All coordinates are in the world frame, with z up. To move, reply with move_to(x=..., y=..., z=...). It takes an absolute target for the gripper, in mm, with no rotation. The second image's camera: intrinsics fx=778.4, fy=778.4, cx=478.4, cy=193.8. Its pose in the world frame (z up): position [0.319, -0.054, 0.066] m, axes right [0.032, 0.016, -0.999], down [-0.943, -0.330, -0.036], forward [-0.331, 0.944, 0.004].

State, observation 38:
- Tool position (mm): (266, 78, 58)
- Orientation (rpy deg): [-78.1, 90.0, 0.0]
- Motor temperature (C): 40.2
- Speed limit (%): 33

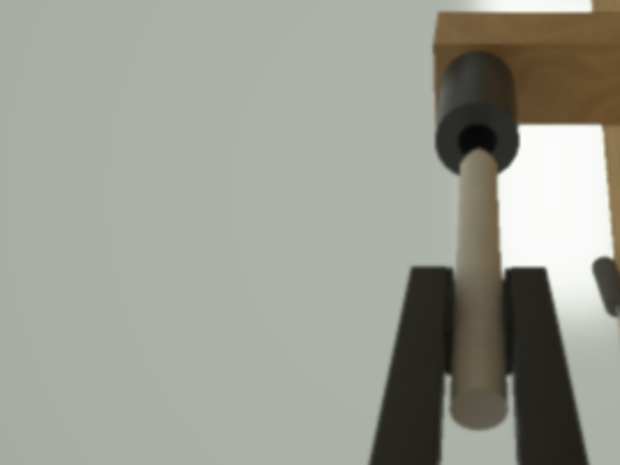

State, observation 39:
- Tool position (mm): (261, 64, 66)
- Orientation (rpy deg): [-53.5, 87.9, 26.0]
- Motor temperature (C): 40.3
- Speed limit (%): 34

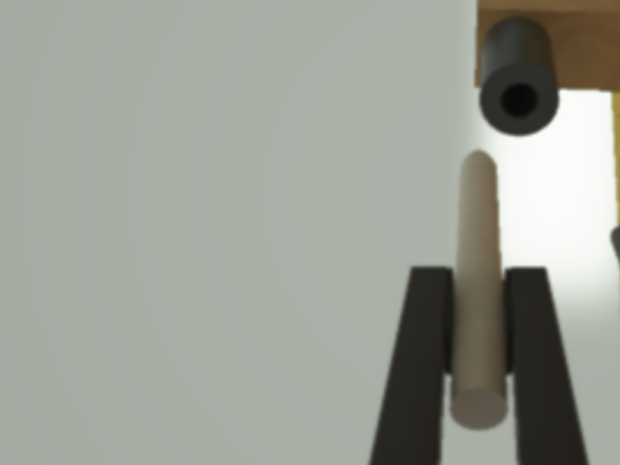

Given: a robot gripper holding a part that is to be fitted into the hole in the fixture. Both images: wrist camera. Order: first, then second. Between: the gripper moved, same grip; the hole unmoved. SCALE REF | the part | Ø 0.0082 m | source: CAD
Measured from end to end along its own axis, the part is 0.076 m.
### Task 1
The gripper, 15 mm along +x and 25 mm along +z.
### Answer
move_to(x=276, y=64, z=91)

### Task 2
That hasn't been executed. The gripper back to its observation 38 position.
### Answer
move_to(x=266, y=78, z=58)
